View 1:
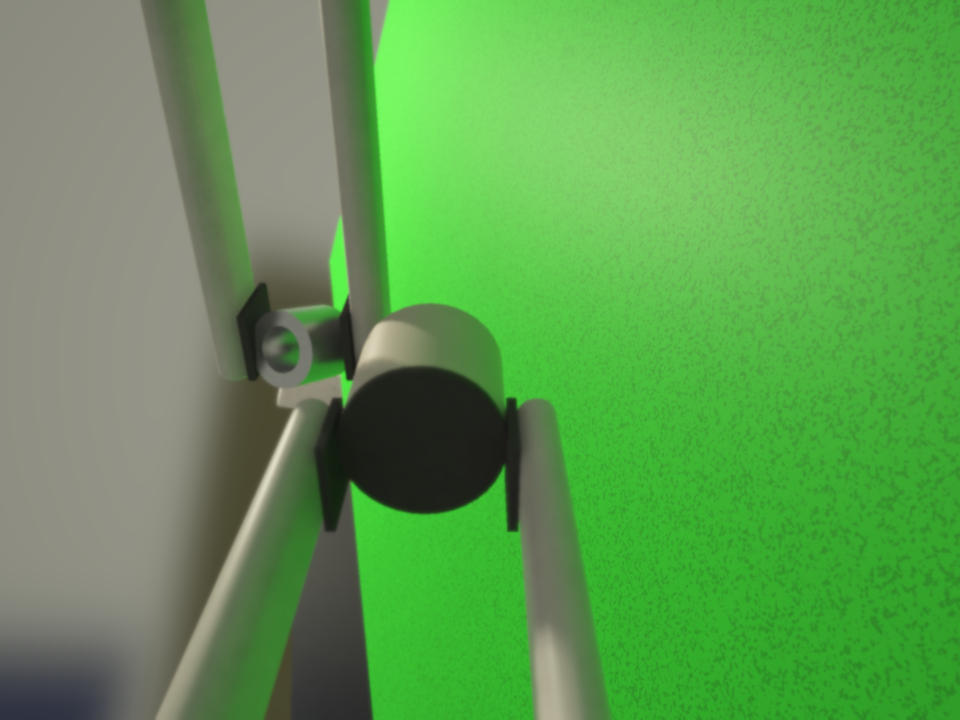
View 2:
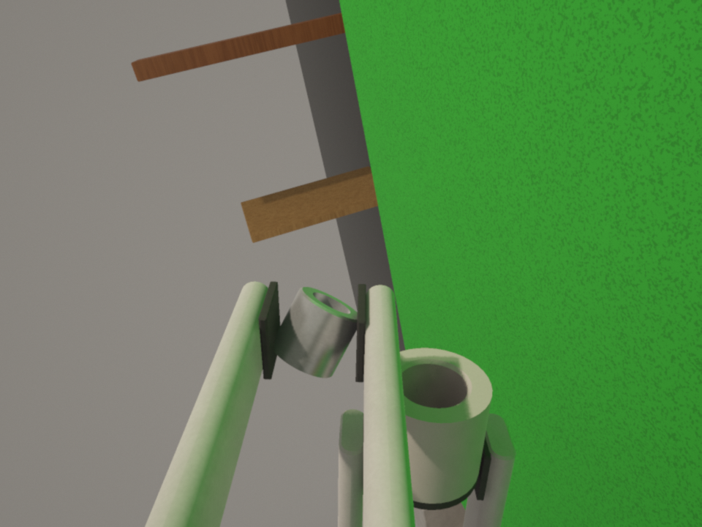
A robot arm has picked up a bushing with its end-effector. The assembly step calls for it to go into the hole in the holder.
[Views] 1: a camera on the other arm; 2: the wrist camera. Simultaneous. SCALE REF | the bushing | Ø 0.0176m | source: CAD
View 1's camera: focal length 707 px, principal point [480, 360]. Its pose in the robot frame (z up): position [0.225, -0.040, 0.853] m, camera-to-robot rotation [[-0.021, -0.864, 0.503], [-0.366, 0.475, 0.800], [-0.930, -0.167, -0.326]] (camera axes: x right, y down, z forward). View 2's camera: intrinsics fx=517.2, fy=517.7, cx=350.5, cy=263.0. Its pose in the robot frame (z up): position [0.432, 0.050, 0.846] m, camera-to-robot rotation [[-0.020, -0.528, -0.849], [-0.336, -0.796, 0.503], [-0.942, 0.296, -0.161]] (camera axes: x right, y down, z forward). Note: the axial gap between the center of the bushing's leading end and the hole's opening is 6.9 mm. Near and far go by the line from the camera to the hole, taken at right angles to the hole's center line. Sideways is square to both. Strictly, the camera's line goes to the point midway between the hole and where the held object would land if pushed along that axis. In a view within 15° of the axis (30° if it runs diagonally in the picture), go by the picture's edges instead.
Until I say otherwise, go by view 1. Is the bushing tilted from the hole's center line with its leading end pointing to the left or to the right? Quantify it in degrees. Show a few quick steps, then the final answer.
Leading end at [280, 349]
10 mm back along its center line: [310, 344]
If it were straight, that would be at [291, 330]
The difference has a component of 22.4 px to the right
At about 4.37 px/mm, that's 22.4 / 4.37 = 5.1 mm
Its back end leans asin(5.1 / 10) = 31° that way, so its leading end points to the left
Answer: 31° left
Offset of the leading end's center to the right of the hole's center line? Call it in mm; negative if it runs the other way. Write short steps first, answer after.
Leading end at [280, 349], hole at [432, 368]
Gap along the axis ≈ 6.9 mm
Pushed straight in, it lands at [272, 364]
Its miss has a component of 152.1 px to the left
Scale that way ≈ 4.73 px/mm
Offset = 152.1 / 4.73 = 32.2 mm
Answer: -32.2
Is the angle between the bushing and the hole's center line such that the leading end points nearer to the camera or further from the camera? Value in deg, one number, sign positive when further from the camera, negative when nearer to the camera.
-7
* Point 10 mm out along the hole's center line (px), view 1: [434, 347]
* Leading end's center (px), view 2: [302, 358]
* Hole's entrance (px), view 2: [433, 381]
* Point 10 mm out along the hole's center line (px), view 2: [436, 350]
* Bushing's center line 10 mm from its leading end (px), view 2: [320, 324]
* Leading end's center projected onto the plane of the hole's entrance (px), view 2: [303, 380]
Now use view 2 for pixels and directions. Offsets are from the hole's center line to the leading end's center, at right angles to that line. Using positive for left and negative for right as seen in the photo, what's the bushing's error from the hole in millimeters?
+34.0 mm
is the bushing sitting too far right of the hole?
no
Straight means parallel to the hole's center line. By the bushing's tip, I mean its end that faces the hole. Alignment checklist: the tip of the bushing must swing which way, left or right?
right
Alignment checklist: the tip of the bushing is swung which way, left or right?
left
